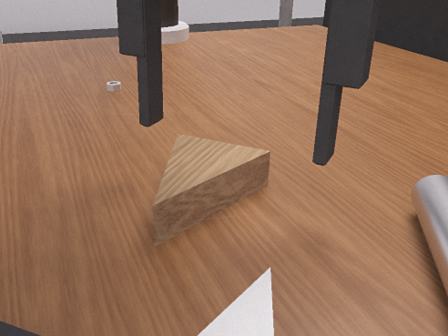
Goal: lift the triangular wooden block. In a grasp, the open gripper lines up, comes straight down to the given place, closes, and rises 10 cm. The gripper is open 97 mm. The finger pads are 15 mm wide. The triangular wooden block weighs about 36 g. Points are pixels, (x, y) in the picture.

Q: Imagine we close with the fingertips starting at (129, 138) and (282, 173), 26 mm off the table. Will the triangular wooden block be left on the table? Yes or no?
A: Yes
